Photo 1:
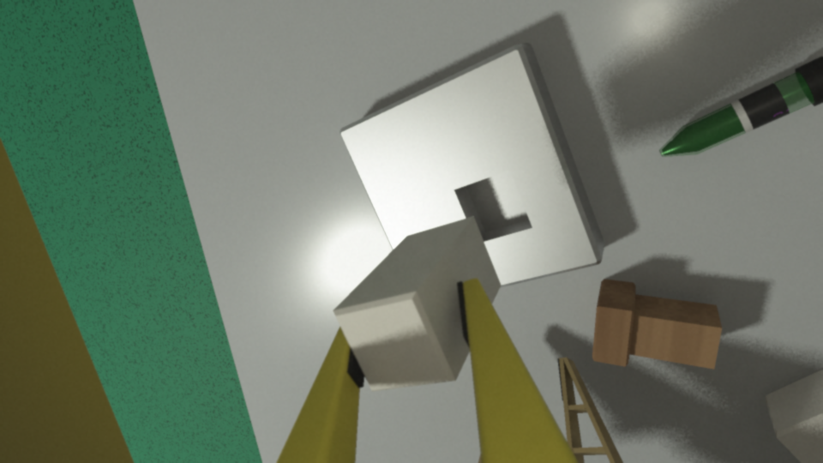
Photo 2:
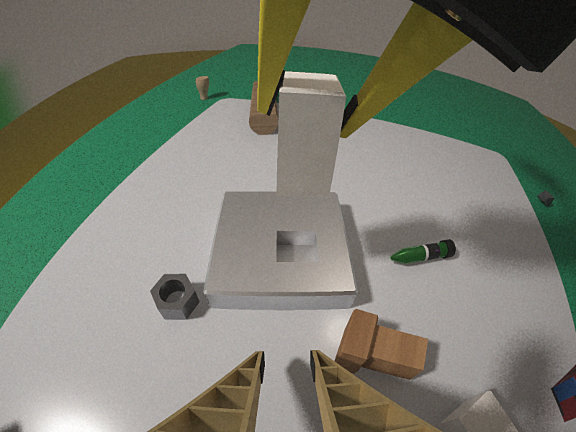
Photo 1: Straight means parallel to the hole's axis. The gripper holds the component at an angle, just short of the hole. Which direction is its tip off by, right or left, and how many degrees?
Left, 2 degrees

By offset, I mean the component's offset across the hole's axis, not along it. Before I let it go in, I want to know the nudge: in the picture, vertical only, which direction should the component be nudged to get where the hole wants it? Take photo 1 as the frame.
Up

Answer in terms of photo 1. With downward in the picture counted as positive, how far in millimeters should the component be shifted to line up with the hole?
-0.9 mm

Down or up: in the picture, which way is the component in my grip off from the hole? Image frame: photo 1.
down

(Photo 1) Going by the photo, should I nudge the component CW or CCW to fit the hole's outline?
Nudge it 2° CCW.

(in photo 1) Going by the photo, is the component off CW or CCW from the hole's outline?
It's off 2° CW.

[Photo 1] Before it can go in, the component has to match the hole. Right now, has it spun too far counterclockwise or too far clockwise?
clockwise
